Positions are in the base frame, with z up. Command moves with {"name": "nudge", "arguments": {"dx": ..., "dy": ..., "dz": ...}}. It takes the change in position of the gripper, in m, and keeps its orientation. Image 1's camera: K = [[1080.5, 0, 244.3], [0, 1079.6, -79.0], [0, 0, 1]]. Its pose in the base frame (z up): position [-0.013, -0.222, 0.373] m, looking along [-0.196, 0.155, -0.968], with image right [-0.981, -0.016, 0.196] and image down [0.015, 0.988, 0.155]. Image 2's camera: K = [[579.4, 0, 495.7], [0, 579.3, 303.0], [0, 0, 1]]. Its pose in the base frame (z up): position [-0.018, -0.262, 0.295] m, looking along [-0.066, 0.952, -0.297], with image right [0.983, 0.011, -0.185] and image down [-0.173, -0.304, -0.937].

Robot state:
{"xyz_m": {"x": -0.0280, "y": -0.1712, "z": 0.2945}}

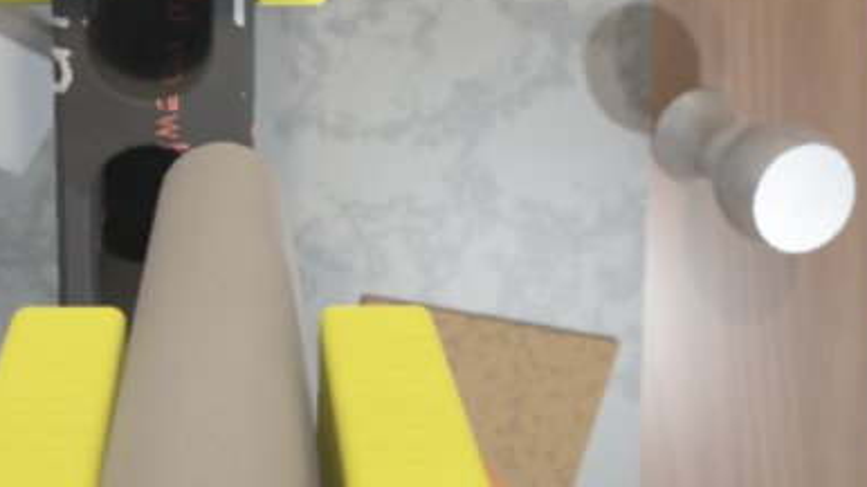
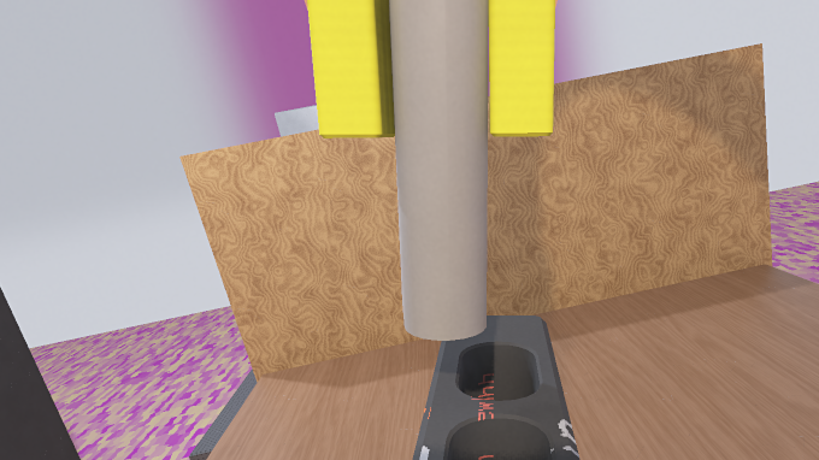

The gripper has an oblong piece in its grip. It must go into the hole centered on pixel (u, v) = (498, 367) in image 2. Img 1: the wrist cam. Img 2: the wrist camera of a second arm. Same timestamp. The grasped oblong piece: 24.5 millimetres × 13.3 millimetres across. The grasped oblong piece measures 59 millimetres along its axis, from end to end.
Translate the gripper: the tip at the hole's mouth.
{"name": "nudge", "arguments": {"dx": 0.0070, "dy": 0.0060, "dz": -0.0145}}
